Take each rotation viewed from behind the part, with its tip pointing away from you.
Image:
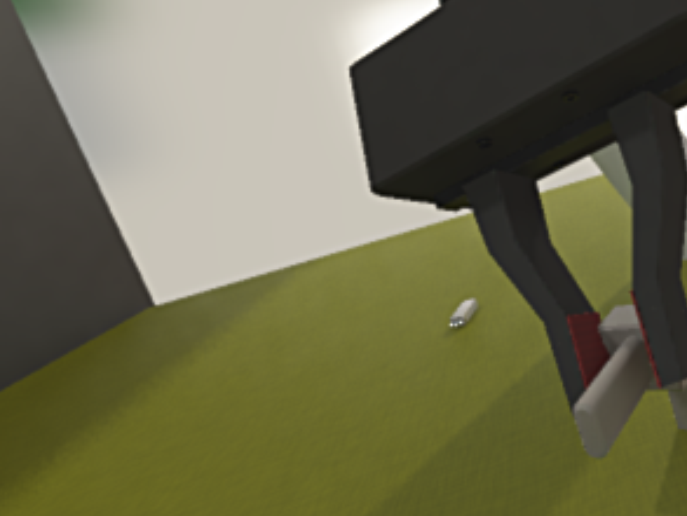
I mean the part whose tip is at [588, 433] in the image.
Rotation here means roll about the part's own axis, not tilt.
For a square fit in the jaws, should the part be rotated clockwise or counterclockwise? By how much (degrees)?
Clockwise, 13°
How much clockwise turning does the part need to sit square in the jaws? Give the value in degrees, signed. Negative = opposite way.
13
